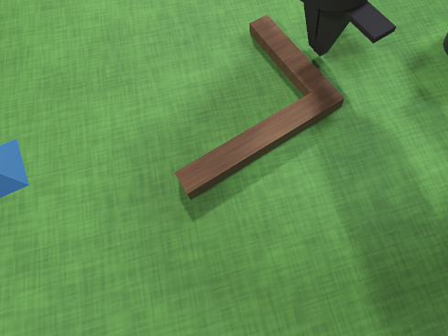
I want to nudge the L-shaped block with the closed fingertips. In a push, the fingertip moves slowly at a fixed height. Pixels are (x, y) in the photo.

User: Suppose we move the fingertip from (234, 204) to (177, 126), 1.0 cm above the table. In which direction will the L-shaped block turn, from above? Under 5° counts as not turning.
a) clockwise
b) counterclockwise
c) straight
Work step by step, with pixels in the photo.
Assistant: In the photo, it goes mostly up.
The center of mass is at (273, 103).
The push's line passes left of the center of mass.
Pushing up, left of the center of mass, turns it clockwise.
Answer: a
